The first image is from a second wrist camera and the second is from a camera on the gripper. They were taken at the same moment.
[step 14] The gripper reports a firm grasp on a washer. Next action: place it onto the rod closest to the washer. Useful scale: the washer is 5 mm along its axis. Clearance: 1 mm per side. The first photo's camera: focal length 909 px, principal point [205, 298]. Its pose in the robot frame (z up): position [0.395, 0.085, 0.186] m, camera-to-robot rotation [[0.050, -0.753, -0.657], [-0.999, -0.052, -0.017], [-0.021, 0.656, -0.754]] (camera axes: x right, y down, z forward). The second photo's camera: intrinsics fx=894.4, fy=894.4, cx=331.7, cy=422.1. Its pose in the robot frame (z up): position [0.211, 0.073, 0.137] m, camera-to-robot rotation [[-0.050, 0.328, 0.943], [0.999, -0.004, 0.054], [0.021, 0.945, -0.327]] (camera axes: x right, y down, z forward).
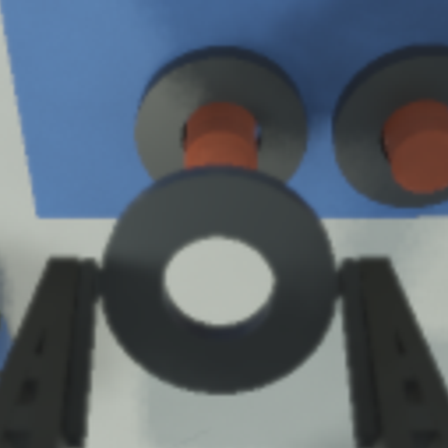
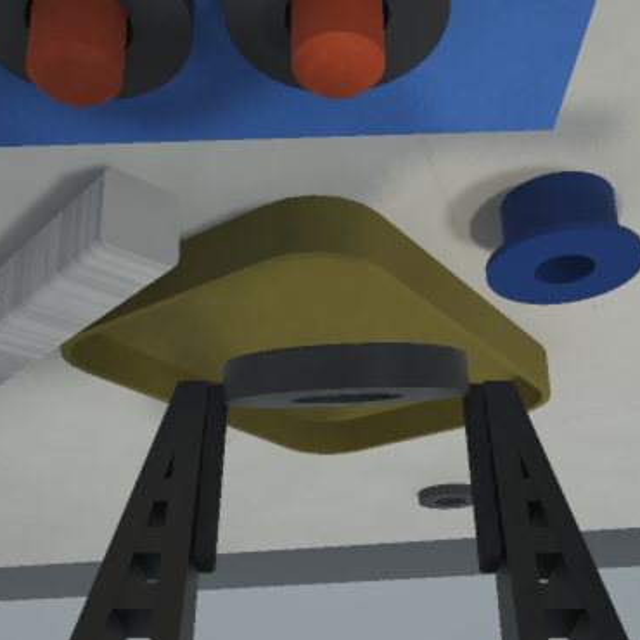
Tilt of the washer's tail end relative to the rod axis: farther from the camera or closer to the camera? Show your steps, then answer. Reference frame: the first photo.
Leading end at [219, 275]
10 mm back along its center line: [216, 307]
If it were straight, that would be at [218, 325]
The difference has a component of 16.6 px closer to the camera
At about 5.87 px/mm, that's 16.6 / 5.87 = 2.8 mm
Its tail end leans asin(2.8 / 10) = 16° that way, so its leading end points farther from the camera
Final answer: closer

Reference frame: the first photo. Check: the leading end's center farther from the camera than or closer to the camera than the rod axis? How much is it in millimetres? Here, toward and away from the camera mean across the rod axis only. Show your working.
The first photo: leading end at [219, 275], rod at [220, 168]
The second photo: leading end at [345, 359], rod at [338, 74]
Let g be the gap along the axis, d the offset away from the first photo's camera, and s the offset to the right in the first photo
s ≈ 0.0 mm
In the first photo it looks 14.4 mm out along the axis: 0.54 g + 0.84 d = 14.4
In the second photo it looks 34.3 mm out along the axis: 0.76 g - 0.65 d - 0.02 s = 34.3
Solving: g = 38.6 mm, d = -7.7 mm
Final answer: closer, 7.7 mm

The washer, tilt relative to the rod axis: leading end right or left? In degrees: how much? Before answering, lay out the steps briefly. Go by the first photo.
Leading end at [219, 275]
10 mm back along its center line: [216, 307]
If it were straight, that would be at [218, 325]
The difference has a component of 1.8 px left
At about 7.92 px/mm, that's 1.8 / 7.92 = 0.2 mm
Its tail end leans asin(0.2 / 10) = 1° that way, so its leading end points right
Final answer: right, 1°
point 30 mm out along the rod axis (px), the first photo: [219, 279]
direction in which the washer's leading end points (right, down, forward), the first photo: [0.04, -0.42, 0.91]
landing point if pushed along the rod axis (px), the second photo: [338, 112]
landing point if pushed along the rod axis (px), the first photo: [221, 129]
